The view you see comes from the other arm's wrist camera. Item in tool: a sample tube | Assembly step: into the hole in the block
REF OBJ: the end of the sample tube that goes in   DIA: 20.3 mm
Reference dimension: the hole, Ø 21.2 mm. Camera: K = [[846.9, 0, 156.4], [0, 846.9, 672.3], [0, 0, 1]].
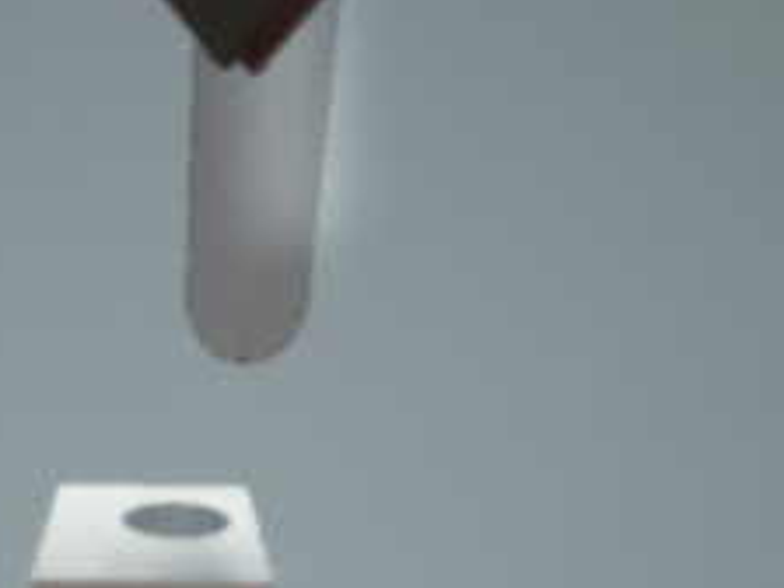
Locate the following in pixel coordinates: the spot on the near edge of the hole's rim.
(173, 539)

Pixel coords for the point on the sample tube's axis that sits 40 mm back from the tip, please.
(262, 78)

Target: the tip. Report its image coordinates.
(242, 361)

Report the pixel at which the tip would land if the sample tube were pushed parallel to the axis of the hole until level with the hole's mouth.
(232, 520)

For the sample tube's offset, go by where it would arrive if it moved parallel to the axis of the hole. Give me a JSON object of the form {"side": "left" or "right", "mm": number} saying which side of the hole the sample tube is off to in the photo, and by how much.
{"side": "right", "mm": 11}

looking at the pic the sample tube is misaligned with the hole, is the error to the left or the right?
to the right

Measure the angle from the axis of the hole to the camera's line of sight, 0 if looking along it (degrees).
70.5°

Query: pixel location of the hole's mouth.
(176, 519)

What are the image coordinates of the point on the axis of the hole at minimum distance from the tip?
(181, 360)

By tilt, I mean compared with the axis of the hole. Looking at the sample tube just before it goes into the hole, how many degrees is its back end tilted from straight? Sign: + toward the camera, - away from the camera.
+4.3°

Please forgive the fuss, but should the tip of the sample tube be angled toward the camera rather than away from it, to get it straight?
Yes

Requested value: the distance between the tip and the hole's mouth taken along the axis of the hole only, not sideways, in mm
29 mm

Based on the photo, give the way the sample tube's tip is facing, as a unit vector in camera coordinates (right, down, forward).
[-0.01, 0.83, 0.56]

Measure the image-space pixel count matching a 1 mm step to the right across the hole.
5.3
